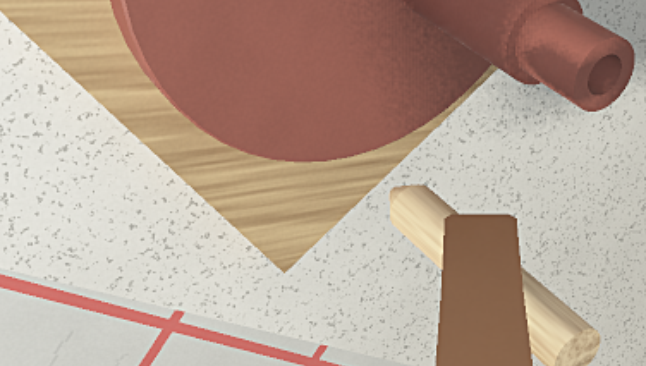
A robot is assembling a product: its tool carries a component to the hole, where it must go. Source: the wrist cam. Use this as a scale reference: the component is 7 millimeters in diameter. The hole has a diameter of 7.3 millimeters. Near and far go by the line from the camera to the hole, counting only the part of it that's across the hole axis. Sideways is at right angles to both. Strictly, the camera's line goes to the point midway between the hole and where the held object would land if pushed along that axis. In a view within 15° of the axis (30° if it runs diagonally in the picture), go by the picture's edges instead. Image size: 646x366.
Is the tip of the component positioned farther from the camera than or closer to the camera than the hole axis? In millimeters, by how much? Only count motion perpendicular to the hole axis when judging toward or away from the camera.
30.8 mm closer

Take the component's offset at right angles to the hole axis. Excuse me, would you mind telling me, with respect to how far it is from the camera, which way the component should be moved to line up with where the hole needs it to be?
Farther from the camera

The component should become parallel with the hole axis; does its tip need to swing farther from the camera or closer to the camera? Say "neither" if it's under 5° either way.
neither
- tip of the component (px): (394, 191)
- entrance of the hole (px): (604, 75)
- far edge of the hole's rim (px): (615, 84)
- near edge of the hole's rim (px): (594, 65)
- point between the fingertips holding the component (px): (479, 261)
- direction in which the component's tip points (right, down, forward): [-0.59, -0.49, 0.64]
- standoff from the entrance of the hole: 6.5 mm
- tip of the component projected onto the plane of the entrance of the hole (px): (369, 169)
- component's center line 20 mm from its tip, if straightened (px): (480, 268)
